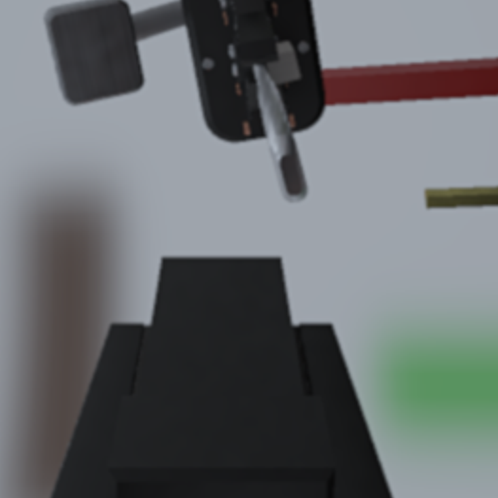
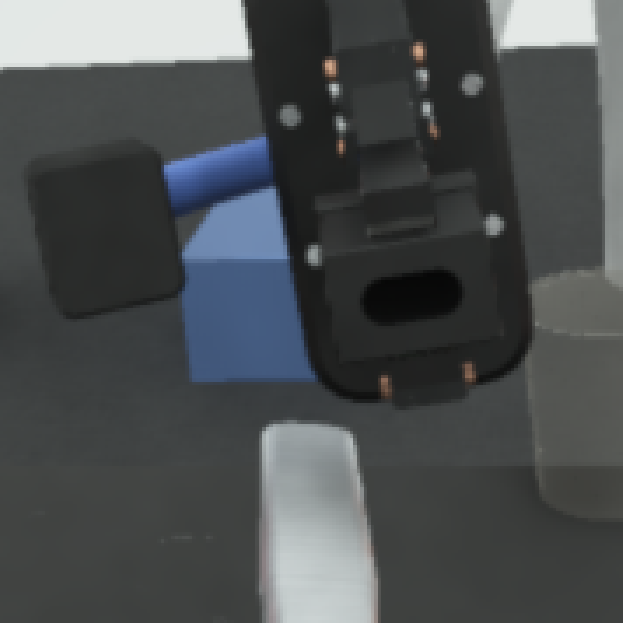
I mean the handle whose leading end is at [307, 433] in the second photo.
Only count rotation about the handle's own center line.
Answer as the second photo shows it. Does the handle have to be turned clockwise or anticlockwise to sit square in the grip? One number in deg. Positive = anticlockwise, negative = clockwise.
+5
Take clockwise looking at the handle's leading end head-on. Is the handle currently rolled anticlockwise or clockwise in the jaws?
anticlockwise
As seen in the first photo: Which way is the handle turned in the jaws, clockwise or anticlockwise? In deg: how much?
anticlockwise, 5 degrees
